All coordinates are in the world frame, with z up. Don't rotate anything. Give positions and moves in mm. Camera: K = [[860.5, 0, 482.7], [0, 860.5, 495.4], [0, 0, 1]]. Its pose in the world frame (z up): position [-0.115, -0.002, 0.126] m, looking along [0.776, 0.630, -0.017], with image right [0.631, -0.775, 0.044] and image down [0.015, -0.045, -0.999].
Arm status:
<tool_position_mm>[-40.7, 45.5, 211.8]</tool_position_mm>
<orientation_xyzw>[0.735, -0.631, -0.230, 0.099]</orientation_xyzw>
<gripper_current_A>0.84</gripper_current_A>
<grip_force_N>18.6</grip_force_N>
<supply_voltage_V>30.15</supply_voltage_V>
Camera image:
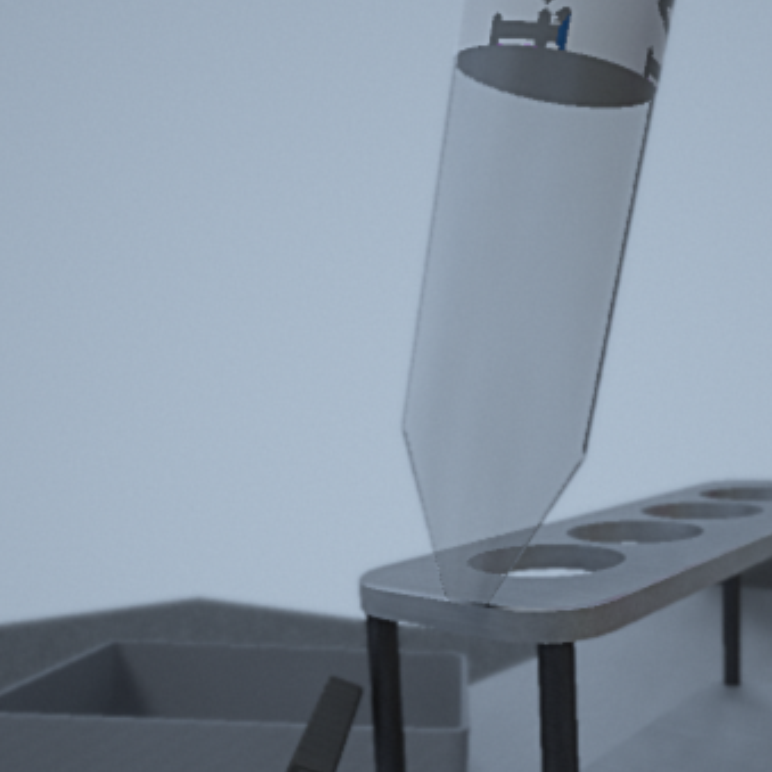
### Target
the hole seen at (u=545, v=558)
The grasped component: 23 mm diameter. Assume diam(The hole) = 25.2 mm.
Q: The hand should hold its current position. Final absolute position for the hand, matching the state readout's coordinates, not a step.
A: [-40.7, 45.5, 211.8]
